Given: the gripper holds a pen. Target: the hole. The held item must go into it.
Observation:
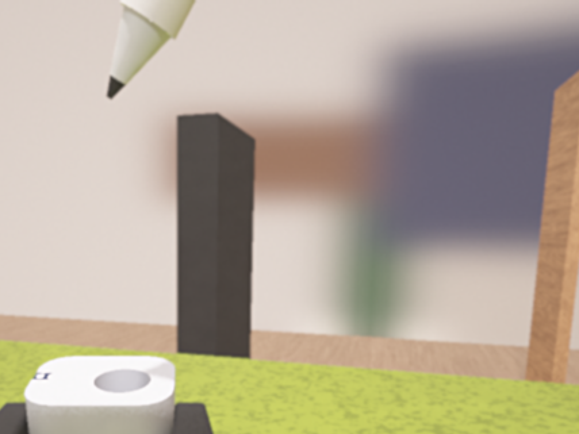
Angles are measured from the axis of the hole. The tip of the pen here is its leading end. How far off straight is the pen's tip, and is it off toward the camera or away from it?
6°, away from the camera

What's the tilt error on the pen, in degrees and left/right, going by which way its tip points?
31° left

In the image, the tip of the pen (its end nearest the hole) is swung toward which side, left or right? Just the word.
left

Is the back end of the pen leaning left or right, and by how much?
Right, 31°

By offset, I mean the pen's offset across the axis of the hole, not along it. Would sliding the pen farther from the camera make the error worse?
No
